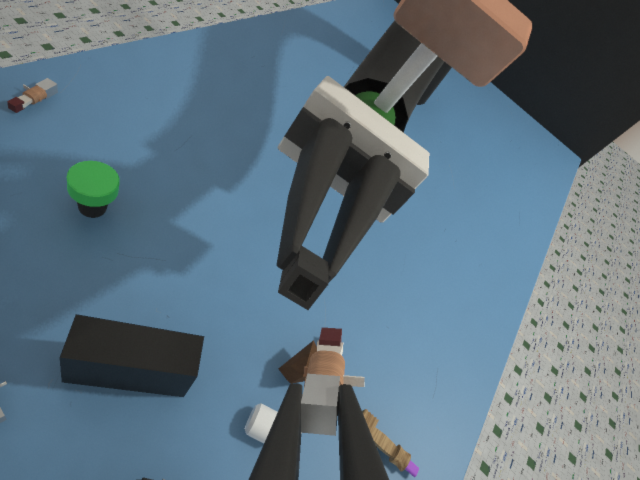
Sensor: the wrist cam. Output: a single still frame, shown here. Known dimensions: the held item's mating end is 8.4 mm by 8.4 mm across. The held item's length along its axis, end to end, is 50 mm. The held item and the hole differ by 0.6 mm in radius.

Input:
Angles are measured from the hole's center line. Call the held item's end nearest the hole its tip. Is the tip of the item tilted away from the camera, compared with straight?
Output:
Yes
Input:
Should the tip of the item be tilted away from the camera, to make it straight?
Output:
No
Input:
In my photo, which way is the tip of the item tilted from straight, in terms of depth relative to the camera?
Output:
Away from the camera
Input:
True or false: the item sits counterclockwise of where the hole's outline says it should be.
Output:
True.
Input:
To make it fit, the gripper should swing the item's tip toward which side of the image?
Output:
Left
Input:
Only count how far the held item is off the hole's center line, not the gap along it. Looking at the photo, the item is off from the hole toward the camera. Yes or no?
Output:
No
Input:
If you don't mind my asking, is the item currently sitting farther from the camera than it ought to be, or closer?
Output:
farther
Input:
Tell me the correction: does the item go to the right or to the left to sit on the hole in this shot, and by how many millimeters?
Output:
To the left, 13 millimeters
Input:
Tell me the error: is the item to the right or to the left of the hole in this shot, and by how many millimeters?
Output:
To the right, 13 millimeters
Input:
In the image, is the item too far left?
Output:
No
